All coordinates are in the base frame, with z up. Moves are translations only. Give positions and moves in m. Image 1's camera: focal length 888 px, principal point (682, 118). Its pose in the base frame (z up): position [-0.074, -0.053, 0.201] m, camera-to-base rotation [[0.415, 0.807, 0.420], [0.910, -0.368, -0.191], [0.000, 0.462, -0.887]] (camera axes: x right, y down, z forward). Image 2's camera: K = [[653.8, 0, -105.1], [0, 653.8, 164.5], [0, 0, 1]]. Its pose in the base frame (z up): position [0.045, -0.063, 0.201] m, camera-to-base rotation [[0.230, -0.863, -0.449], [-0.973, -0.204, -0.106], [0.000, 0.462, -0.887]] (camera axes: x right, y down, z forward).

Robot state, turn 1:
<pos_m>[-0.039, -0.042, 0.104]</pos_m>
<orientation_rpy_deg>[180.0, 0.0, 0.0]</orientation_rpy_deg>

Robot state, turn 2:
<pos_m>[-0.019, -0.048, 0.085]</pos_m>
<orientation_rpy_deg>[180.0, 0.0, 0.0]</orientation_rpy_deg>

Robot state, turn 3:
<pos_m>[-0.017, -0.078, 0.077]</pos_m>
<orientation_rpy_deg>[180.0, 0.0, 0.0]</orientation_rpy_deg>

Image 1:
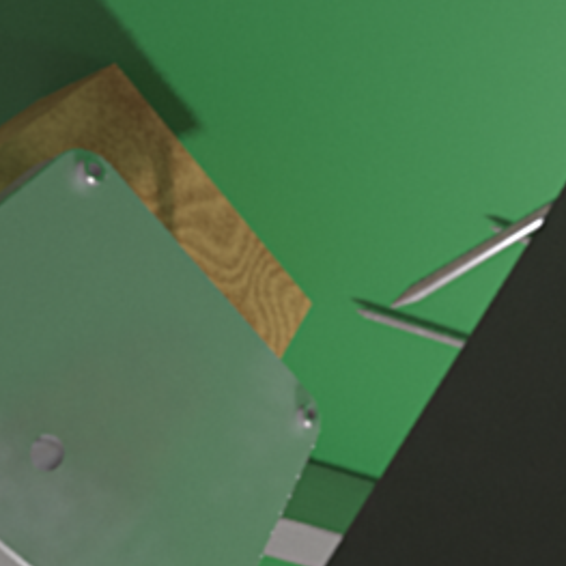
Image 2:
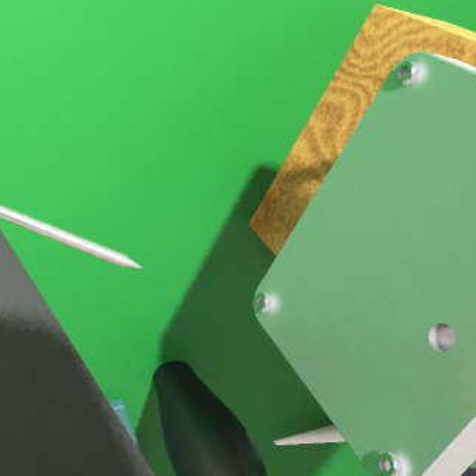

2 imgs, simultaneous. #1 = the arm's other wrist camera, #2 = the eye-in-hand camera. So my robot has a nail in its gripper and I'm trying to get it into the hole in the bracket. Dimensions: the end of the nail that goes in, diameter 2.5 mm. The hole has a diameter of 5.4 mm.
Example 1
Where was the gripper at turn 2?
[-0.019, -0.048, 0.085]
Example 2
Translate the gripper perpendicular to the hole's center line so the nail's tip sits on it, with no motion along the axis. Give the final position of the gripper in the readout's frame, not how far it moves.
[-0.017, -0.078, 0.080]
